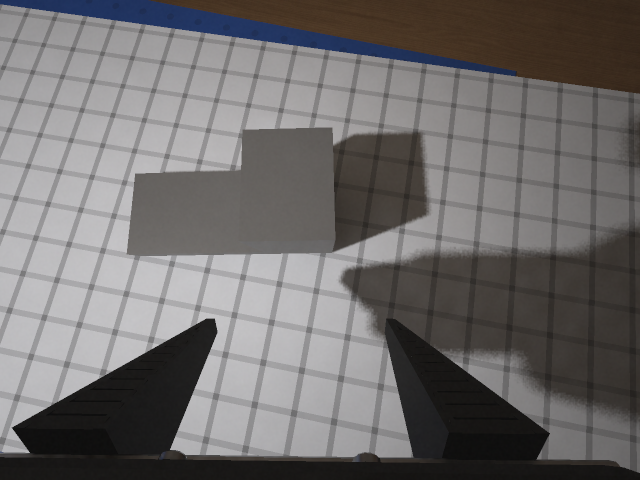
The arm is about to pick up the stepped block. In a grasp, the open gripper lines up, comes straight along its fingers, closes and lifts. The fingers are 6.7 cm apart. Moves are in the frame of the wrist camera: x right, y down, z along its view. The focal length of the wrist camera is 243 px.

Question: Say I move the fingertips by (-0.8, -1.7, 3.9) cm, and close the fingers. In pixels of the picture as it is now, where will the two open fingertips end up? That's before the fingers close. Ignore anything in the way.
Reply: (230, 270) and (351, 269)

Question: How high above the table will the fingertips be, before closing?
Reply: 2.0 cm

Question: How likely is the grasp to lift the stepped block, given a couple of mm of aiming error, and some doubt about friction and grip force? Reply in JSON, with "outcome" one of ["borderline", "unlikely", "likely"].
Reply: {"outcome": "unlikely"}
